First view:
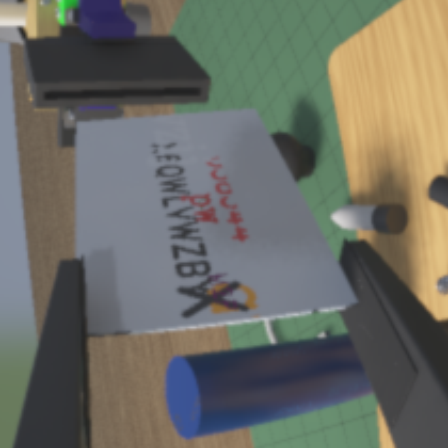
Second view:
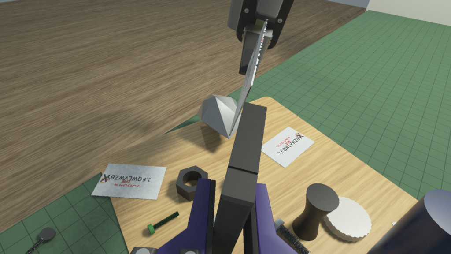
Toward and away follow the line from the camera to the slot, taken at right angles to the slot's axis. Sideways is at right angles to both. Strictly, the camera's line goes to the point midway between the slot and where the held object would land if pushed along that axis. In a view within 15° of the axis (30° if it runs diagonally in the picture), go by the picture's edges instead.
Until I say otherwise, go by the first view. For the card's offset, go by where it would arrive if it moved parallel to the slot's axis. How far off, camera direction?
3 mm too close to the camera.

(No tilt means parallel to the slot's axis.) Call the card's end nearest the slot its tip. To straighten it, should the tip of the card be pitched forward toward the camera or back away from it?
The tip should be pitched forward toward the camera.

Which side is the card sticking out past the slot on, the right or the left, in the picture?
right

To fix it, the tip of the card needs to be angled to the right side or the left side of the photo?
It needs to be angled to the left side.

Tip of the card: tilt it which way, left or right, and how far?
8° to the left

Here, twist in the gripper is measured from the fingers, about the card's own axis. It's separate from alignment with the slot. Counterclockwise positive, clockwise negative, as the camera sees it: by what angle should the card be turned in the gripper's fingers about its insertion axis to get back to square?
-3°

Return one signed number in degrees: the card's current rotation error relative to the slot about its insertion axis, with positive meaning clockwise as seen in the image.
-7

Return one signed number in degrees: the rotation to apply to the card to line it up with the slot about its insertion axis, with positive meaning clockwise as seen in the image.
7

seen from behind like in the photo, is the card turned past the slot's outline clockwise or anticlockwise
anticlockwise
